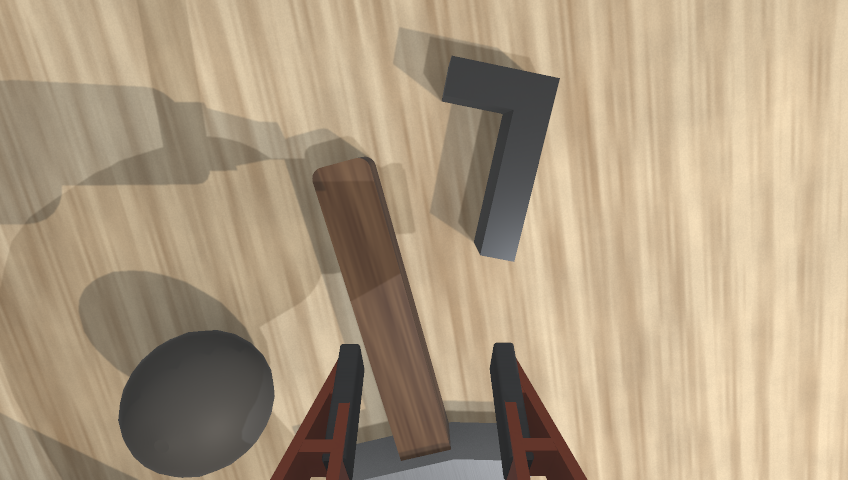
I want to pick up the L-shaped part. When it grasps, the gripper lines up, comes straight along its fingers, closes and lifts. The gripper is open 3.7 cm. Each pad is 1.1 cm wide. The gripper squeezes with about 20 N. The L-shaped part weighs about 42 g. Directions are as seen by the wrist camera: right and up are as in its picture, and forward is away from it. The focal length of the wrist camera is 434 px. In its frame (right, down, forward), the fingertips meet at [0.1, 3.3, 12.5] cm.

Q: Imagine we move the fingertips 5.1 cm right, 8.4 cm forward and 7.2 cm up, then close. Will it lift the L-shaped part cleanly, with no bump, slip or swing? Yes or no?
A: No

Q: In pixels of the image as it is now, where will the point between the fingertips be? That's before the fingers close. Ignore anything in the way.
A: [531, 160]

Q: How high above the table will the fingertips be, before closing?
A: 0.3 cm

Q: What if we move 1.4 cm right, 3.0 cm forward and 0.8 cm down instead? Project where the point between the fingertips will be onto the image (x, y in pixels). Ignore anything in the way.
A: [466, 356]

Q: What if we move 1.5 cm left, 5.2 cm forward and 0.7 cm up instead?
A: [388, 304]

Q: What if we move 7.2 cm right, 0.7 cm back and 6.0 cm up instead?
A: [693, 142]

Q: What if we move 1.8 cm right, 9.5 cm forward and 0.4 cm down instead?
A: [460, 313]
